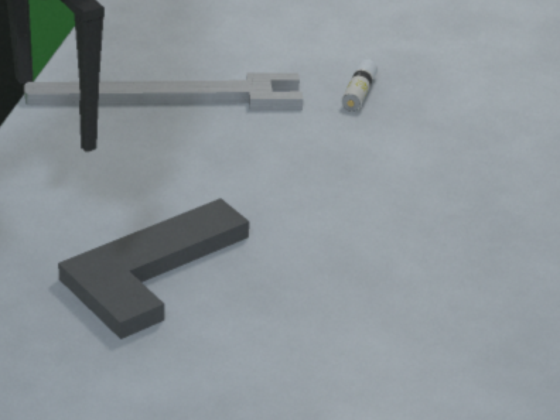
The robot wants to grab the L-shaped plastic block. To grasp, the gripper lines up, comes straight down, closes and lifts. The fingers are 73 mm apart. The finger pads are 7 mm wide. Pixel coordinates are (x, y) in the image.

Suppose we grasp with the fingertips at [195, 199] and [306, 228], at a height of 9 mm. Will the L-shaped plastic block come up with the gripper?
No.
